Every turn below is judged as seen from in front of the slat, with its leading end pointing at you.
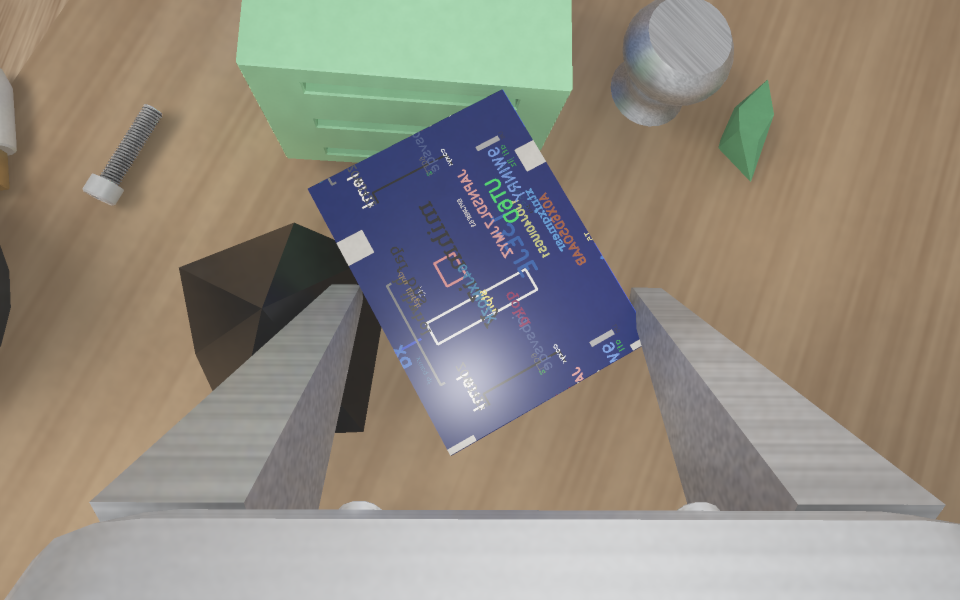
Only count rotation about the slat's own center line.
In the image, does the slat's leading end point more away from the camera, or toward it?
away
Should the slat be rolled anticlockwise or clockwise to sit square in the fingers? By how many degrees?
0°
